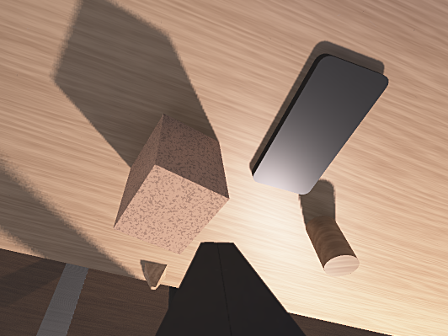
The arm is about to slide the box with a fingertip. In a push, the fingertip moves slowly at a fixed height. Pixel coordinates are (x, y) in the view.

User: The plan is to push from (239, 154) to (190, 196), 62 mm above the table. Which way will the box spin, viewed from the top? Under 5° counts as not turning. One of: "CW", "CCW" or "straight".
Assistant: CW
